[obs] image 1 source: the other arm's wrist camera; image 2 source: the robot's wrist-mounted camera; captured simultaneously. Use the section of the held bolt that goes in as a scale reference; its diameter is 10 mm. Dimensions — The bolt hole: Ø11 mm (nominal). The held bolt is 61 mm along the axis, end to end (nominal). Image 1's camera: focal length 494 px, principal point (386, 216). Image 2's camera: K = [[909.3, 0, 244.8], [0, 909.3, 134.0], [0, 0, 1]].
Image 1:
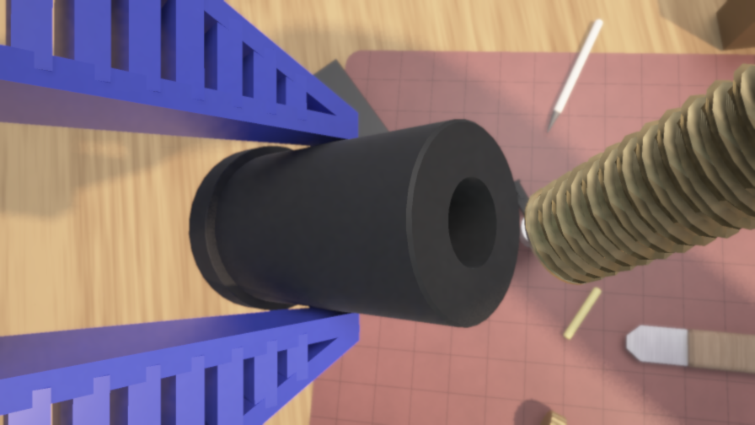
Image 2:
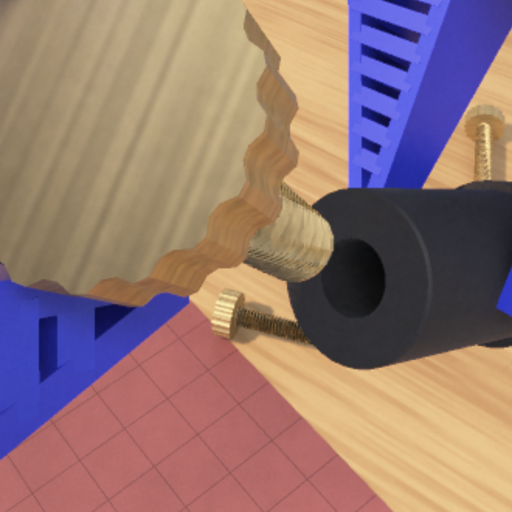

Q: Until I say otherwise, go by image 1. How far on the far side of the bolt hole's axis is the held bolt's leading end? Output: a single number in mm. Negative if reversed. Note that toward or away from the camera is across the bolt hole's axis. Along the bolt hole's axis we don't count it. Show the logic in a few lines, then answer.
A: Image 1: tip at (563, 236), bolt hole at (474, 222)
Image 2: tip at (295, 244), bolt hole at (352, 278)
Let g be the gap along the axis, d the offset away from image 1's camera, and s the offset downward in image 1
s ≈ 1.6 mm
In image 1 it looks 8.2 mm out along the axis: 0.86 g + 0.52 d - 0.01 s = 8.2
In image 2 it looks -5.0 mm across the axis (down is positive): 0.85 d - 0.52 s = -5.0
Solving: g = 12.5 mm, d = -4.9 mm
Answer: -4.9

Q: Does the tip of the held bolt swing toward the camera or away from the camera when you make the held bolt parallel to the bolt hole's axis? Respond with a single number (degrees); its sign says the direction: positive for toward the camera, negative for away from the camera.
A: 22

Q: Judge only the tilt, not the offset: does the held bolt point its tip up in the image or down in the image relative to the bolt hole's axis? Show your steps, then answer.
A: Tip at (563, 236)
10 mm back along its center line: (655, 193)
If it were straight, that would be at (684, 235)
The difference has a component of 42.4 px up in the image
At about 12.61 px/mm, that's 42.4 / 12.61 = 3.4 mm
Its rear end leans asin(3.4 / 10) = 20° that way, so its tip points down in the image
Answer: Down

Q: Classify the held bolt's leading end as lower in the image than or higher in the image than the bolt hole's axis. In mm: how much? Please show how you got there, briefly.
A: Tip at (563, 236), bolt hole at (474, 222)
Gap along the axis ≈ 12.6 mm
Pushed straight in, it lands at (451, 236)
Its miss has a component of 13.6 px down in the image
Scale that way ≈ 8.7 px/mm
Offset = 13.6 / 8.7 = 1.6 mm
Answer: Lower, 1.6 mm

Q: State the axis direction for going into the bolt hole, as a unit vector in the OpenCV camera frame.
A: [-0.75, 0.03, 0.66]

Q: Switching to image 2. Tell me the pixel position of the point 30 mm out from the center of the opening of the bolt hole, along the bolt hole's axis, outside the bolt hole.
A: (192, 295)

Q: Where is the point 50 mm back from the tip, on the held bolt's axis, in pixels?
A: (150, 147)

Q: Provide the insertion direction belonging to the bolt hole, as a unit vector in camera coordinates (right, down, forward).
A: [0.69, 0.05, 0.73]

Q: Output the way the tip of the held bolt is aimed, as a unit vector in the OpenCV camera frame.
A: [0.27, 0.26, 0.93]

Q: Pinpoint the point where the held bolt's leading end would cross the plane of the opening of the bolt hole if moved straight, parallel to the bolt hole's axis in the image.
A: (355, 240)

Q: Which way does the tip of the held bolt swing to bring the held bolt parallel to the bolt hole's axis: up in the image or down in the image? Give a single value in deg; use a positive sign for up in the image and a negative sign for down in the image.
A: 8

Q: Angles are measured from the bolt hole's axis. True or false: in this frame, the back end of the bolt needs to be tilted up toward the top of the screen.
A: False

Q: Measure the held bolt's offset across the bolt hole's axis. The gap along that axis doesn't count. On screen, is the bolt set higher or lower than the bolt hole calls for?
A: higher
